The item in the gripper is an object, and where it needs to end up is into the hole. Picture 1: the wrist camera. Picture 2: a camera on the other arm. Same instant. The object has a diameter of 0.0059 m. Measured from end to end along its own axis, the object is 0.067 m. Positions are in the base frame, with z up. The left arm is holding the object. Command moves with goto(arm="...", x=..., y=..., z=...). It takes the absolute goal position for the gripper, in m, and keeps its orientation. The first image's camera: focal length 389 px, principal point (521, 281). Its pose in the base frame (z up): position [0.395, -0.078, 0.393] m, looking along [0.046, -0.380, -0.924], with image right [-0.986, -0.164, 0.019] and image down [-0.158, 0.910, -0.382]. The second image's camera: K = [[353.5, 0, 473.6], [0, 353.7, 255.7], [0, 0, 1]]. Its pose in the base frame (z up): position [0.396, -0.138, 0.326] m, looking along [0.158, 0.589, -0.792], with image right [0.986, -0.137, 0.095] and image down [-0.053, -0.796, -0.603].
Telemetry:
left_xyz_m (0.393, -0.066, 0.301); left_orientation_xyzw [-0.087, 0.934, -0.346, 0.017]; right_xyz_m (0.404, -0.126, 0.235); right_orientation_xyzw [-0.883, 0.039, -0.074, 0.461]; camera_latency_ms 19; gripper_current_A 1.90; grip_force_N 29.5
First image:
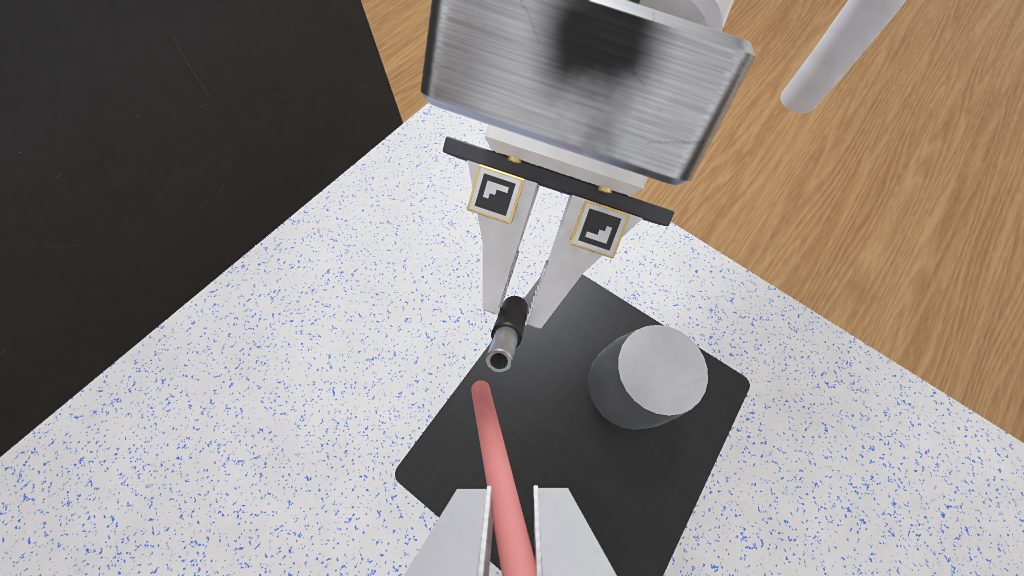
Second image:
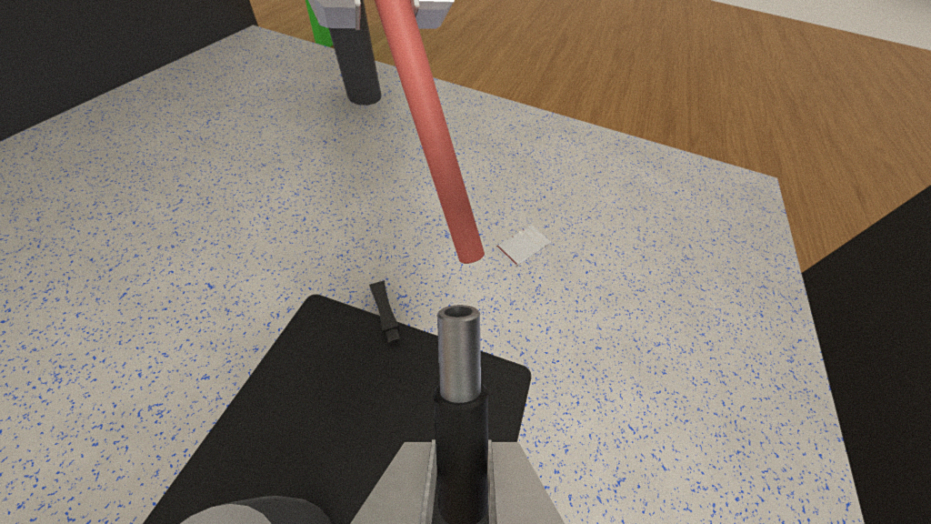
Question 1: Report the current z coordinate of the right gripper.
0.235
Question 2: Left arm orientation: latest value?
[-0.087, 0.934, -0.346, 0.017]
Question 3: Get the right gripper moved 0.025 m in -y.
goto(arm="right", x=0.404, y=-0.151, z=0.235)
